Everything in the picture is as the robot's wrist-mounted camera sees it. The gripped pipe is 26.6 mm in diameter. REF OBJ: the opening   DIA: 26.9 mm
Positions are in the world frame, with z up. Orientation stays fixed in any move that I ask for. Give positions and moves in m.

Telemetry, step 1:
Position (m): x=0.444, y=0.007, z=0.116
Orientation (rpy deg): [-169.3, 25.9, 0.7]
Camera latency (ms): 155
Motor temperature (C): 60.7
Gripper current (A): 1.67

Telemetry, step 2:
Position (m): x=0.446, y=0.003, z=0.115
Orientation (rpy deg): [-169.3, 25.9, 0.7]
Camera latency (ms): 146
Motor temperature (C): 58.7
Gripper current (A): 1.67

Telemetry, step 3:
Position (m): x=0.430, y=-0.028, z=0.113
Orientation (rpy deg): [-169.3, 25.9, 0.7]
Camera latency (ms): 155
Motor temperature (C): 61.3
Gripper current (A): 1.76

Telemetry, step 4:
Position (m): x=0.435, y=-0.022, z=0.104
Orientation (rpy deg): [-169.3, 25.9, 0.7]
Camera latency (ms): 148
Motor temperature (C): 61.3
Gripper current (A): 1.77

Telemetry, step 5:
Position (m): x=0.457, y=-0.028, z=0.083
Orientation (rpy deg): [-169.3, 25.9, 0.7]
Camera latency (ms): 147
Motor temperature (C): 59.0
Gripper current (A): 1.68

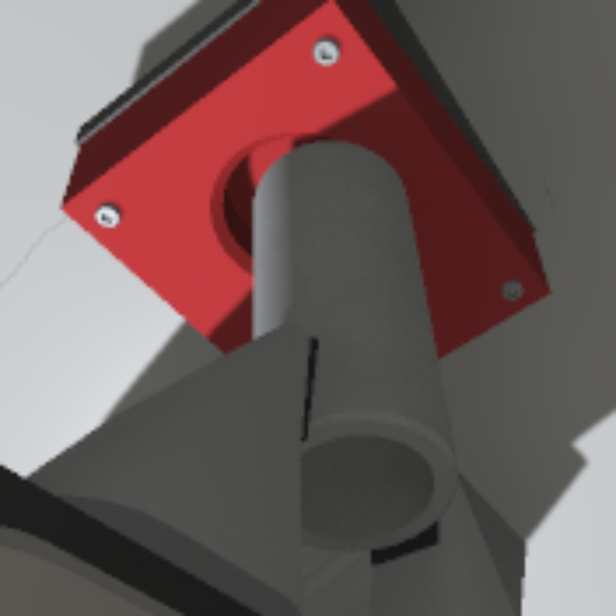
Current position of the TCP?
x=0.457, y=-0.028, z=0.083

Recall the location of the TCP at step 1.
x=0.444, y=0.007, z=0.116
